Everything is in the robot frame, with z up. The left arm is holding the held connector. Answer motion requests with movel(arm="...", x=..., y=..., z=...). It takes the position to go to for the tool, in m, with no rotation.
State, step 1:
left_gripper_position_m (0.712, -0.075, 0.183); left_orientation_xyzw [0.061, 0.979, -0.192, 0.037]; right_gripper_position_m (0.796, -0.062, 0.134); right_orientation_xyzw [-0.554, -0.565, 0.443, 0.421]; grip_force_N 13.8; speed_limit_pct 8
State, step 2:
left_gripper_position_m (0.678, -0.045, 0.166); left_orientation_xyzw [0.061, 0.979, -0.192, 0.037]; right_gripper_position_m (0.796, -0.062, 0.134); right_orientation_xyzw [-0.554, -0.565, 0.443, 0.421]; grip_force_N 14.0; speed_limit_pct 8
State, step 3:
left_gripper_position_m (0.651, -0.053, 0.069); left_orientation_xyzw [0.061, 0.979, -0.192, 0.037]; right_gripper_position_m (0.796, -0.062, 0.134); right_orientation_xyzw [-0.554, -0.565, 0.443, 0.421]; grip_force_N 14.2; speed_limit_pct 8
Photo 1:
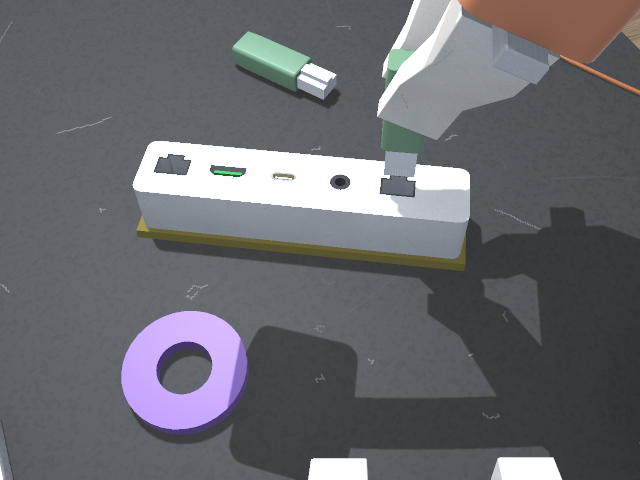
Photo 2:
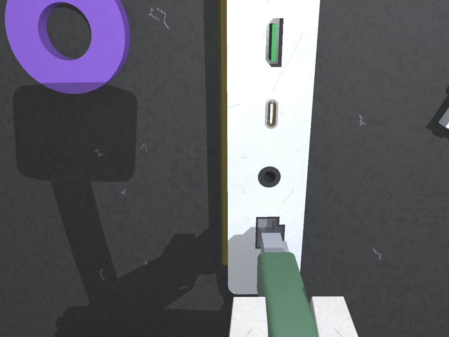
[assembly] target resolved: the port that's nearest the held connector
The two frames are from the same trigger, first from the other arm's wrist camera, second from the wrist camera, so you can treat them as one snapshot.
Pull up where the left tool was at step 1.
(0.712, -0.075, 0.183)
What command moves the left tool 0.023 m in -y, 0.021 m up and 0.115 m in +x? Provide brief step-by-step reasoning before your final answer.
Now at (0.651, -0.053, 0.069)
Move by (0.115, -0.023, 0.021)
x: 0.651 + 0.115 = 0.766
y: -0.053 - 0.023 = -0.076
z: 0.069 + 0.021 = 0.090
So: movel(arm="left", x=0.766, y=-0.076, z=0.090)
